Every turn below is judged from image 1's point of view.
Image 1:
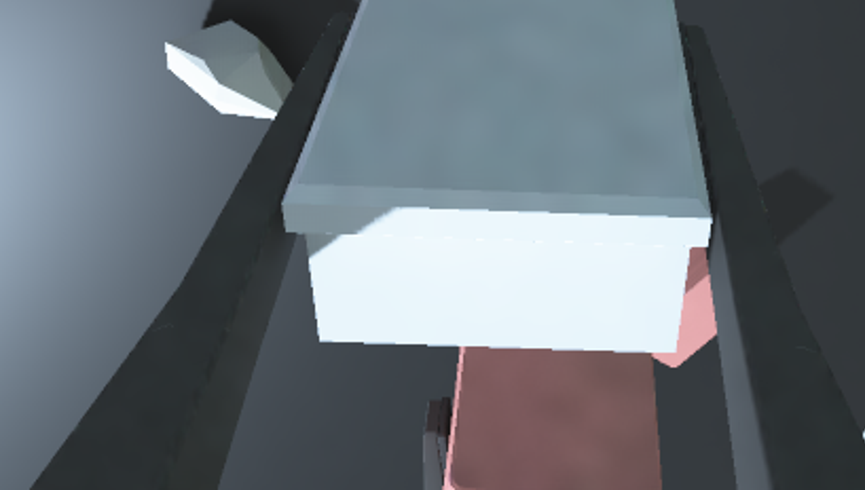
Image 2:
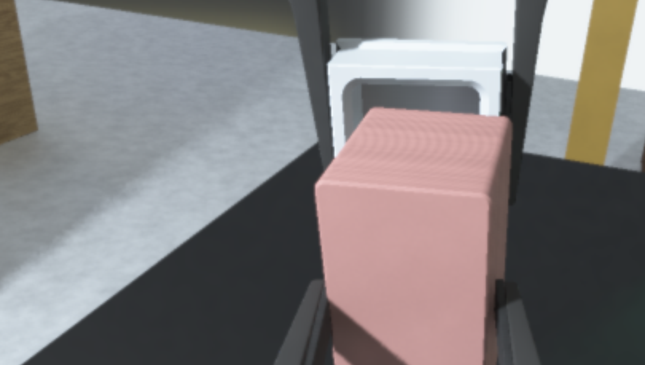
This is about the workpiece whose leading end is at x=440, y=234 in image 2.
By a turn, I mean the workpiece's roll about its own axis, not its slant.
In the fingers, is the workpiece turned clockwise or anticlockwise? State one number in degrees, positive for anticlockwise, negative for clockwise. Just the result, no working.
-1
